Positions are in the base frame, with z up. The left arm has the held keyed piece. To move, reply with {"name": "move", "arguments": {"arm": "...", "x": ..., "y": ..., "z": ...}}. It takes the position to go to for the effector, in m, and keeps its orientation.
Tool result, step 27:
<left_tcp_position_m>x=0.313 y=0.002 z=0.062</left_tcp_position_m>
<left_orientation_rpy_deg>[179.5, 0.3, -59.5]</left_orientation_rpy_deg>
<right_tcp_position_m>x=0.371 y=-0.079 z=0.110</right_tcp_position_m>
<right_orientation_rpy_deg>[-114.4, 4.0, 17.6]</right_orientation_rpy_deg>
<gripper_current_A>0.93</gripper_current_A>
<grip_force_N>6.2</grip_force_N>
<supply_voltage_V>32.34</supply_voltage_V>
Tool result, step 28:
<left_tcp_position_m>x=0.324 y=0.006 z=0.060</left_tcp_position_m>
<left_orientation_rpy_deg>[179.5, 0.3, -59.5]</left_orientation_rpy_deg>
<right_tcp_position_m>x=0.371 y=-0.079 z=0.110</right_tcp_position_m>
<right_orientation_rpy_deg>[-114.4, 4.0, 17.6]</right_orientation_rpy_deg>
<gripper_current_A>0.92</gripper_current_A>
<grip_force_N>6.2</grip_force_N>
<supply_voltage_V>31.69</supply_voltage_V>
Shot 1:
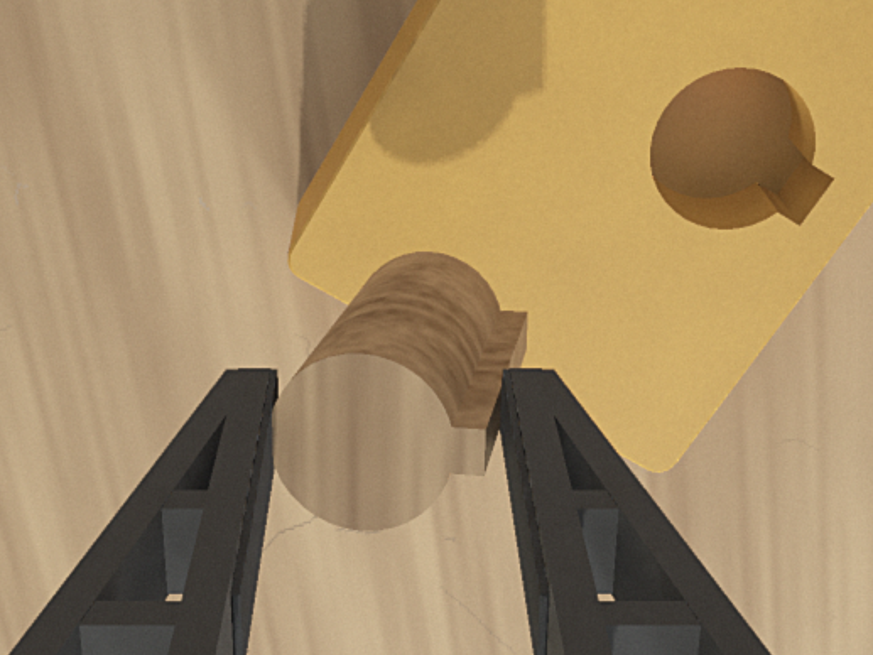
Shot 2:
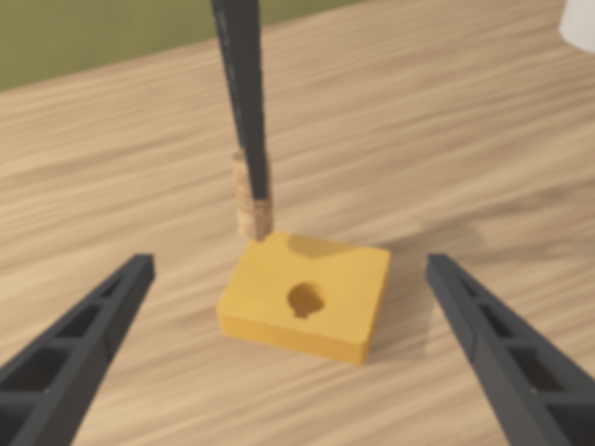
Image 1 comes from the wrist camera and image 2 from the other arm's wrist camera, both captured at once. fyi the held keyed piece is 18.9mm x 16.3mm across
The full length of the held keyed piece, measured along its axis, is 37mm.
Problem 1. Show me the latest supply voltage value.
31.69 V

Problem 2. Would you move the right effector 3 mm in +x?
{"name": "move", "arguments": {"arm": "right", "x": 0.374, "y": -0.079, "z": 0.110}}
